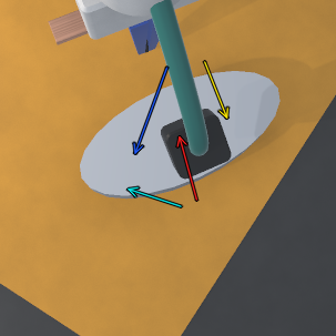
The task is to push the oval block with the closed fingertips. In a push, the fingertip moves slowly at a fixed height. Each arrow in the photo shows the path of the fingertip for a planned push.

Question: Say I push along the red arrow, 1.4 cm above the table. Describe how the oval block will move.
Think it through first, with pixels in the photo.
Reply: The push goes from (196, 200) to (179, 137).
In the photo, it goes mostly up.
The center of mass is at (179, 136).
The push's line passes through the center of mass.
Pushing up, through the center of mass, slides it with almost no turn.
Answer: It slides along with almost no turn.
